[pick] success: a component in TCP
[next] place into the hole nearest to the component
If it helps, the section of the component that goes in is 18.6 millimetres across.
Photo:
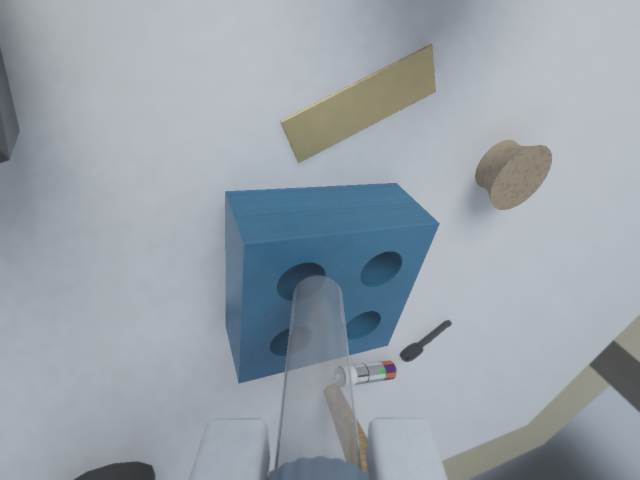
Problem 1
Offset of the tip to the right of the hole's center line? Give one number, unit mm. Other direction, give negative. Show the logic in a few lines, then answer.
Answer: Tip at [317, 295], hole at [301, 282]
Gap along the axis ≈ 8.1 mm
Pushed straight in, it lands at [310, 280]
Its miss has a component of 8.5 px right
Scale that way ≈ 2.53 px/mm
Offset = 8.5 / 2.53 = 3.4 mm
Final answer: 3.4
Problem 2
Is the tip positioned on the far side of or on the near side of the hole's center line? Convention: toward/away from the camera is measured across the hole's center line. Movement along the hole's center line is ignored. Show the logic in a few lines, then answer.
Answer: Tip at [317, 295], hole at [301, 282]
Gap along the axis ≈ 8.1 mm
Pushed straight in, it lands at [310, 280]
Its miss has a component of 2.5 px to the far side
Scale that way ≈ 1.66 px/mm
Offset = 2.5 / 1.66 = 1.5 mm
Final answer: Far side
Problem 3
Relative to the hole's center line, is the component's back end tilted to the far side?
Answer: No
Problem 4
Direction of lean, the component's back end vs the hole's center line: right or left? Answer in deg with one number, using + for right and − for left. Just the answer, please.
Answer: -15
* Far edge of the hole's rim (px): [309, 296]
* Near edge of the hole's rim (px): [293, 266]
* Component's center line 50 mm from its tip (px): [318, 404]
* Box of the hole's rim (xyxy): [276, 262, 325, 300]
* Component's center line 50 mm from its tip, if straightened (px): [381, 420]
